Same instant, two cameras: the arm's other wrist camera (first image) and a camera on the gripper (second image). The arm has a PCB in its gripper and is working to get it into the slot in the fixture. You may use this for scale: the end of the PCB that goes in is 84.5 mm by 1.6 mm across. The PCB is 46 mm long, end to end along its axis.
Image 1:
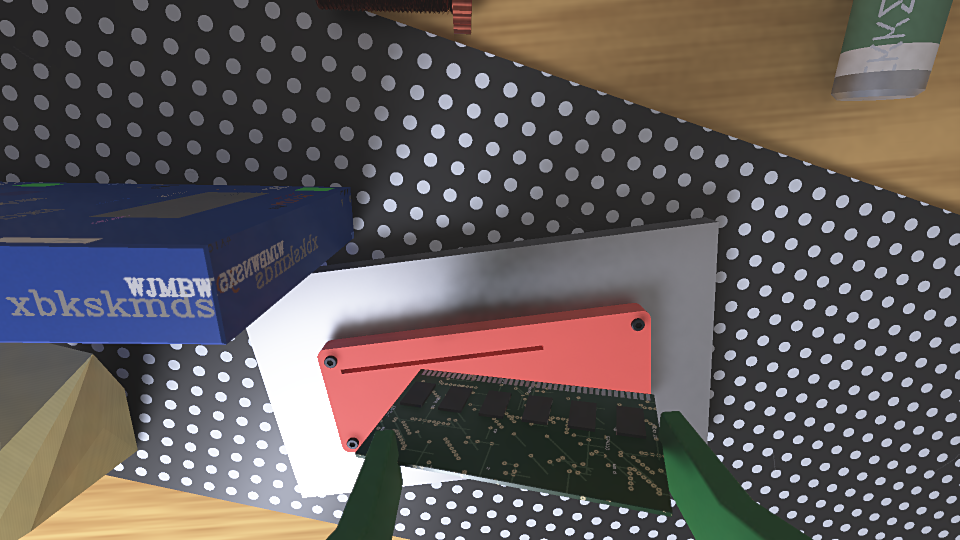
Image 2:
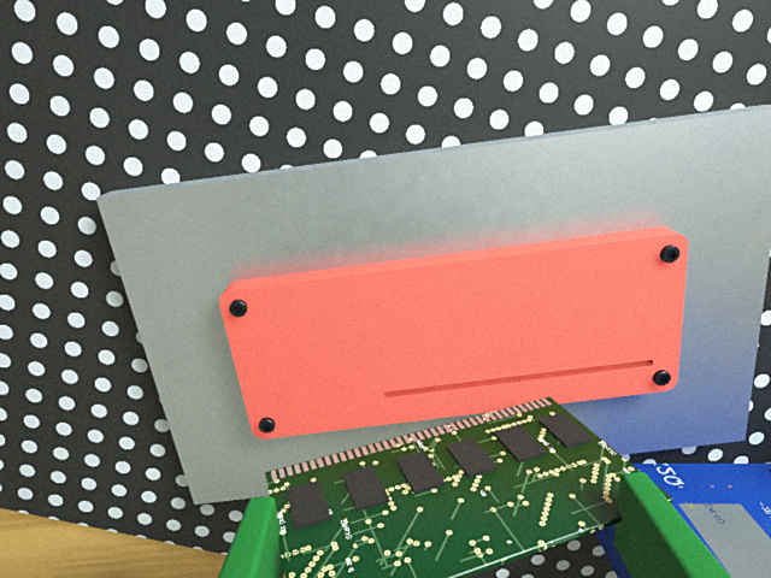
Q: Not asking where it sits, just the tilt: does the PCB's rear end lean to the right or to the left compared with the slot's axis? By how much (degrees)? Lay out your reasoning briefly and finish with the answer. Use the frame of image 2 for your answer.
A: Leading end at (418, 433)
30 mm back along its center line: (468, 506)
If it were straight, that would be at (429, 514)
The difference has a component of 39.0 px to the right
At about 4.39 px/mm, that's 39.0 / 4.39 = 8.9 mm
Its rear end leans asin(8.9 / 30) = 17° that way, so its leading end points to the left
Answer: Right, 17°
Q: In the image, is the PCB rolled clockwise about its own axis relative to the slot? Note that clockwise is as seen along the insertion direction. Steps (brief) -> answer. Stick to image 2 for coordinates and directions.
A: Across its leading end, its midline runs from (273, 472) to (543, 399)
Matched to the slot, that would run from (274, 479) to (543, 392)
So it's rolled about 3° clockwise
Answer: Yes
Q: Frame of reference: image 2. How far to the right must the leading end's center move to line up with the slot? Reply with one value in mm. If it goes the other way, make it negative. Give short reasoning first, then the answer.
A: Leading end at (418, 433), slot at (517, 378)
Gap along the axis ≈ 22.6 mm
Pushed straight in, it lands at (413, 390)
Its miss has a component of 103.3 px to the left
Scale that way ≈ 3.17 px/mm
Offset = 103.3 / 3.17 = 32.6 mm
Answer: 32.6
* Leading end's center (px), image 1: (527, 382)
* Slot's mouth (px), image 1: (441, 359)
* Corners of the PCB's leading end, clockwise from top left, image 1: (425, 369), (647, 393), (647, 397), (426, 372)
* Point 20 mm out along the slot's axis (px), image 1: (437, 387)
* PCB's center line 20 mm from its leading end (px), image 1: (516, 417)
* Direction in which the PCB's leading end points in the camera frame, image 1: [0.29, -0.32, 0.90]
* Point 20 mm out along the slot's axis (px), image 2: (535, 415)
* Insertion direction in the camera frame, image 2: [-0.02, -0.35, 0.93]
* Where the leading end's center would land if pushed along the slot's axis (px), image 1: (521, 351)
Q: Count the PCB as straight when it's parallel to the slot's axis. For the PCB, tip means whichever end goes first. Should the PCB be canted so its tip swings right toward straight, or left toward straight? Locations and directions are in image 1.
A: Left
